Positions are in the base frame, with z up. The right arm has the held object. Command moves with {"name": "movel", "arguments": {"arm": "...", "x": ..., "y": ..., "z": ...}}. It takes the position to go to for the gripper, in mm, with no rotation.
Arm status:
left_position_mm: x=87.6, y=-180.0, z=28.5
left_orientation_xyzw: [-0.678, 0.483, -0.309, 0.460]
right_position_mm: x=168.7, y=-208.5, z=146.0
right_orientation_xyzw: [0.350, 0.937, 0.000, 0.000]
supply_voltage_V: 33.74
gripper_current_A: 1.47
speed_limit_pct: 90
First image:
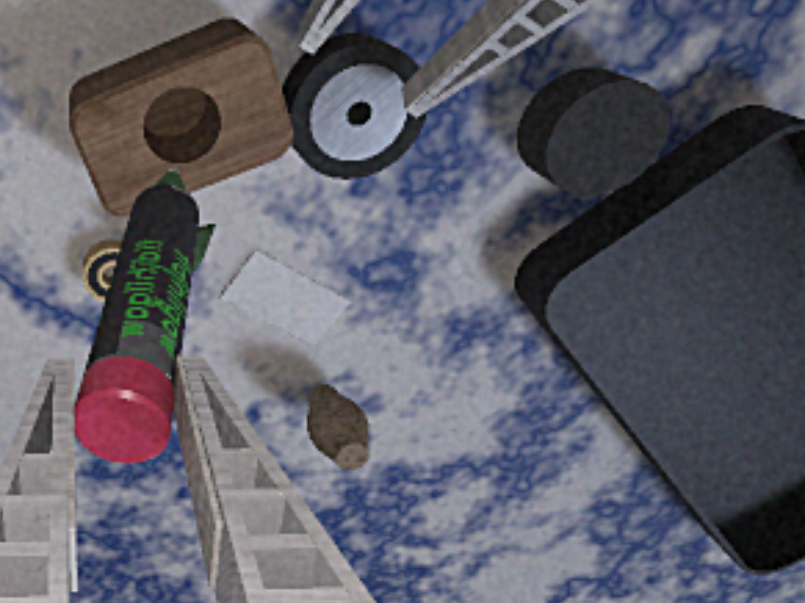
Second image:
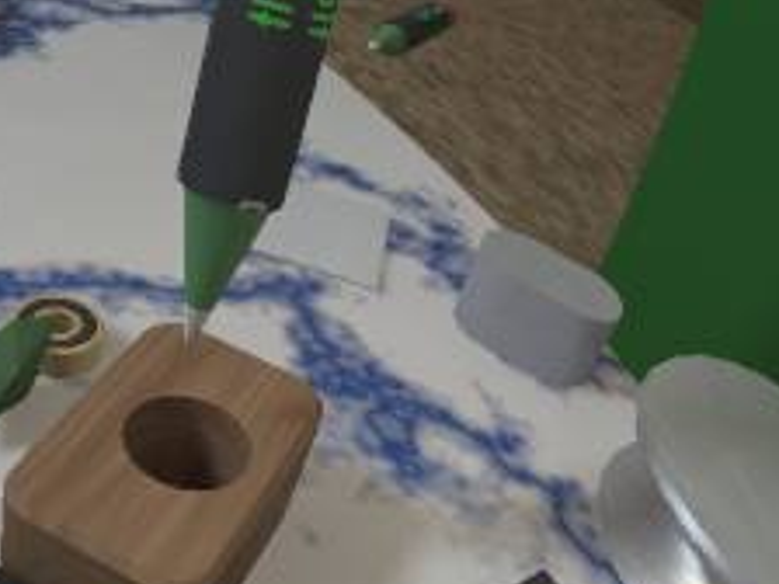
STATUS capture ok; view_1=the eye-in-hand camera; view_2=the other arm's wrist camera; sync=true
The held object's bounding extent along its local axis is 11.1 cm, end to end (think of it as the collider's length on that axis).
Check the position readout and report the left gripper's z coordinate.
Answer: 28.5 mm
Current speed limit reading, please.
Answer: 90%
